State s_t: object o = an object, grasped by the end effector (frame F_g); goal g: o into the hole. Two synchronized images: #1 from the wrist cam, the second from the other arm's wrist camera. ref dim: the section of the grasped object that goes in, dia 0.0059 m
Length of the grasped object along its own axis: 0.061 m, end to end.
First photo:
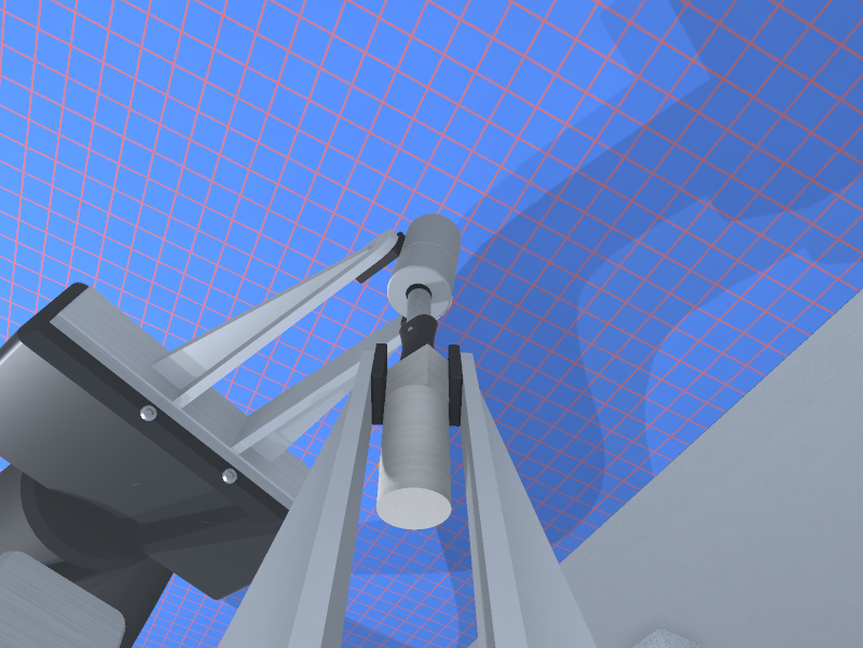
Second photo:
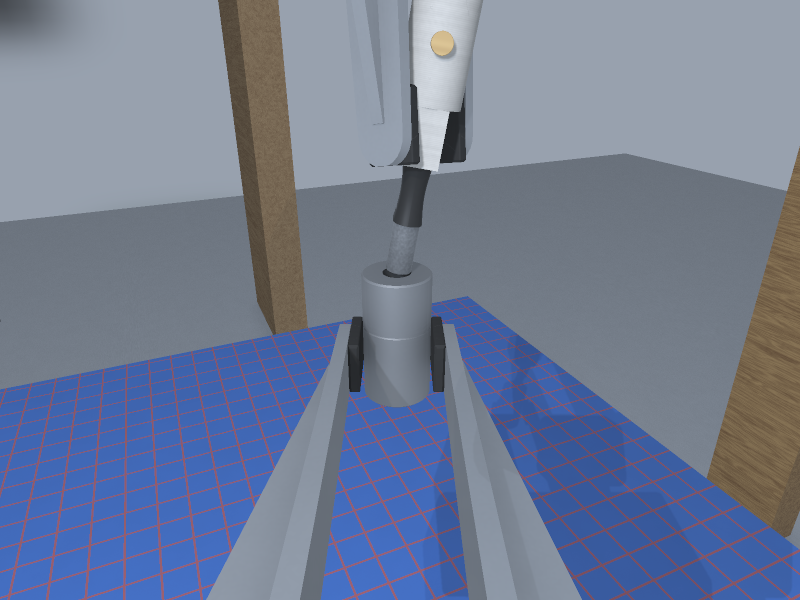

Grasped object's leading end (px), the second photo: x=398, y=269
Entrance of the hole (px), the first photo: x=418, y=294
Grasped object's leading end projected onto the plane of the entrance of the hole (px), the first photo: x=419, y=295
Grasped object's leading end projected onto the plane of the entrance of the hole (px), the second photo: x=398, y=272

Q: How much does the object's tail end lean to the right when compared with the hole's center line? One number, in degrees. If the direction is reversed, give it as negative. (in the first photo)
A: +8
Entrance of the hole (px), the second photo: x=396, y=272
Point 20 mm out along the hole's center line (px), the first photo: x=406, y=340
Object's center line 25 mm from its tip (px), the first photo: x=417, y=367

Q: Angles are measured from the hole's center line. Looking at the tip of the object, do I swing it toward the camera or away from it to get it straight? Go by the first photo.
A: Away
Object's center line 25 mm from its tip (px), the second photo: x=418, y=161
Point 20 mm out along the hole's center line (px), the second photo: x=396, y=186
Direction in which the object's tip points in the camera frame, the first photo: [0.00, -0.66, 0.76]
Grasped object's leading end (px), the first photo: x=419, y=297
